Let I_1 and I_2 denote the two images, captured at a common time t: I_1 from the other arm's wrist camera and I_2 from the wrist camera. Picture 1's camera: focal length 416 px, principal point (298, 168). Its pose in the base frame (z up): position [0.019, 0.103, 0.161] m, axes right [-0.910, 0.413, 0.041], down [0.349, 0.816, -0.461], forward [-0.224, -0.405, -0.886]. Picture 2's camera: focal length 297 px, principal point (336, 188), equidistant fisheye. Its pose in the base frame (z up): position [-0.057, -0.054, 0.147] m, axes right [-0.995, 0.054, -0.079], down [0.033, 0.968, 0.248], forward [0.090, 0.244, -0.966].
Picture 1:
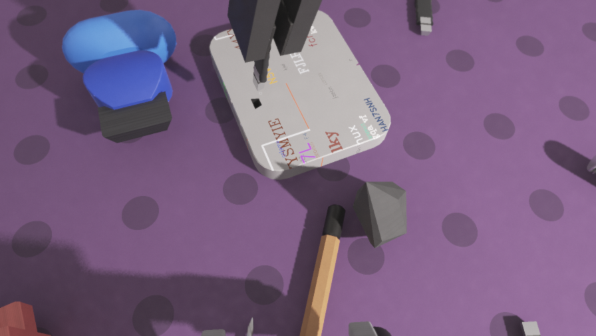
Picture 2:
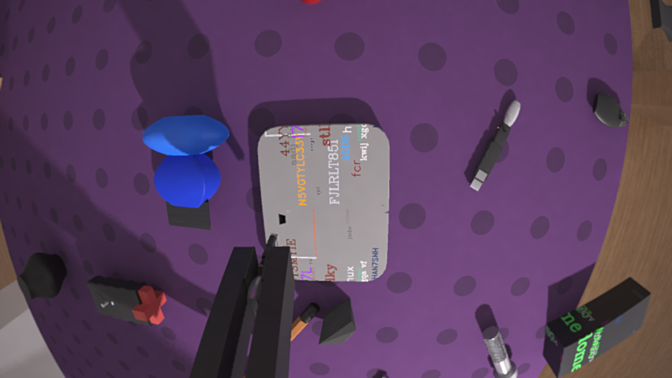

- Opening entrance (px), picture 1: (256, 102)
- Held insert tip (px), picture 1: (258, 85)
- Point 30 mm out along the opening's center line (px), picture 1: (252, 55)
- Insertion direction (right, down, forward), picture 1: [-0.04, 0.46, 0.89]
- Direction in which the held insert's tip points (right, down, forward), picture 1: [-0.16, 0.50, 0.85]
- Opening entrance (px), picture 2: (282, 219)
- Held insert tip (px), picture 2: (275, 237)
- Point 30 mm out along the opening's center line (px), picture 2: (264, 243)
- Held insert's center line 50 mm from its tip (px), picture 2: (253, 300)
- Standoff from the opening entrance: 15.8 mm
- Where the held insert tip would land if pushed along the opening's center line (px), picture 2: (283, 225)
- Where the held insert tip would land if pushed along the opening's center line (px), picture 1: (260, 108)
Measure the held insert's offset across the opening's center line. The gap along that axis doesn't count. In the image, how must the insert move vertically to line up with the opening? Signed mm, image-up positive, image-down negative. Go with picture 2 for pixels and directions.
+3.5 mm
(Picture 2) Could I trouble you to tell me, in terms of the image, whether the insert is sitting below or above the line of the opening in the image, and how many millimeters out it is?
Below, 3.5 mm
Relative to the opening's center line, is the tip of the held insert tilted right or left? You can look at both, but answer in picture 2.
Left
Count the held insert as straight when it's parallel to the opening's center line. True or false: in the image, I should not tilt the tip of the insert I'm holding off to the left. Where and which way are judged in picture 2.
True
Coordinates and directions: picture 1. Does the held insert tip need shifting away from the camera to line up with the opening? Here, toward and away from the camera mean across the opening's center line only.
Yes
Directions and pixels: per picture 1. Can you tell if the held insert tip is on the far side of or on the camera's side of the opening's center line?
Camera's side
